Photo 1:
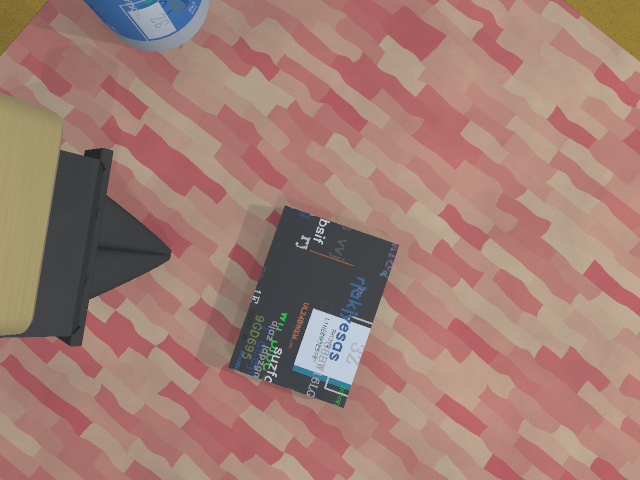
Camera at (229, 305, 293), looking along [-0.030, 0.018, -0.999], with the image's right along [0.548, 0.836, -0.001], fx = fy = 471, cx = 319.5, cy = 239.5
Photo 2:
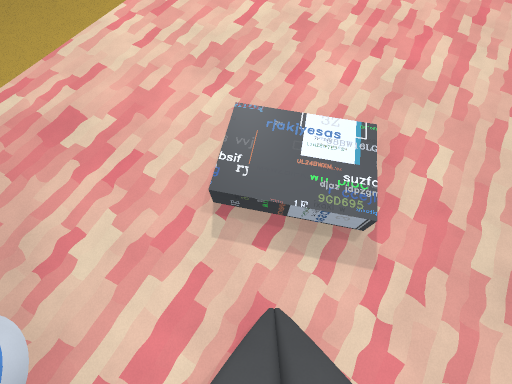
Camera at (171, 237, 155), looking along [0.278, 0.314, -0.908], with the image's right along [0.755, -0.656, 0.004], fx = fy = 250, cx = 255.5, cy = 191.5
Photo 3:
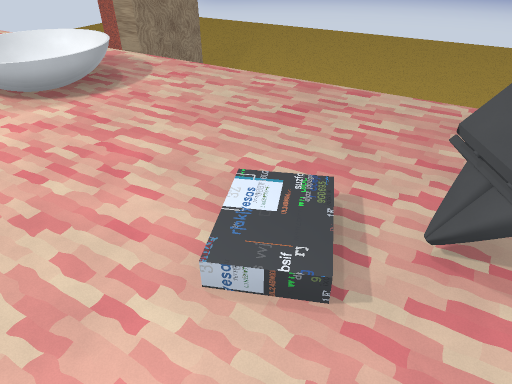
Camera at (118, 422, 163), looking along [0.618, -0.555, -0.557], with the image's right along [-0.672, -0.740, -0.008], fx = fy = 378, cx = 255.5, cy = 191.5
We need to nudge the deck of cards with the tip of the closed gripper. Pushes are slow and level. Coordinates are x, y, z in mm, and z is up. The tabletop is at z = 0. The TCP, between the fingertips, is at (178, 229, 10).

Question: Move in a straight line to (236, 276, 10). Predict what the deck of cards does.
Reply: It slides along with almost no turn.

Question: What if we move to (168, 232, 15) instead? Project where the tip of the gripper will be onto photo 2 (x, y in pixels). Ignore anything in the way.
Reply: (256, 320)
